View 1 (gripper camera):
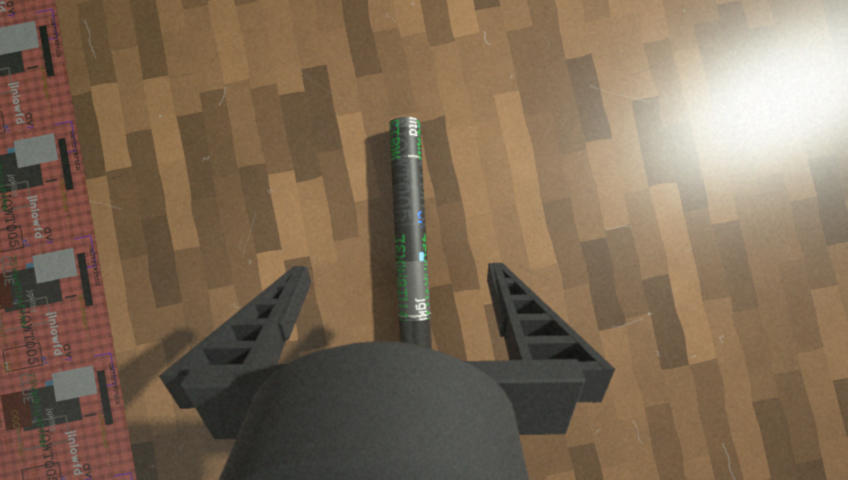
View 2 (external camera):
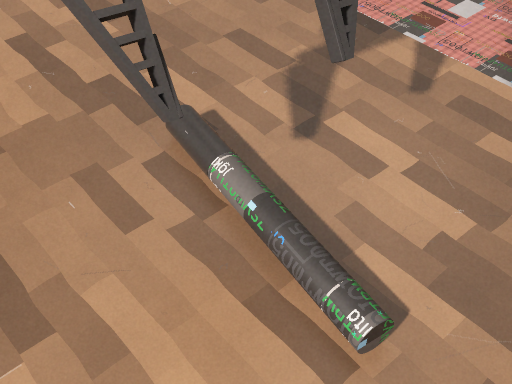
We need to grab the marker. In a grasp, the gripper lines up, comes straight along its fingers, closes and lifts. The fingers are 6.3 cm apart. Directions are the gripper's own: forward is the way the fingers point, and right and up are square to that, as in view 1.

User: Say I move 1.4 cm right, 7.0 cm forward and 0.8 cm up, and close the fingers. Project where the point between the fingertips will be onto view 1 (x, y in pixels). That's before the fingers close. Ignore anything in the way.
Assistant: [433, 173]

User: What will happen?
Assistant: It's held firmly, and lifts cleanly.

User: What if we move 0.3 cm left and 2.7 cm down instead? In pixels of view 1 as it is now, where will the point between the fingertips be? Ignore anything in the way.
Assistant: [394, 326]

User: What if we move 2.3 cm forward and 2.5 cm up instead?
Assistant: [397, 180]

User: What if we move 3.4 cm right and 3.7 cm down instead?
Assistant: [487, 342]

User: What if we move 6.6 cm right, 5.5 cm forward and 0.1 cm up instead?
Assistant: [541, 198]
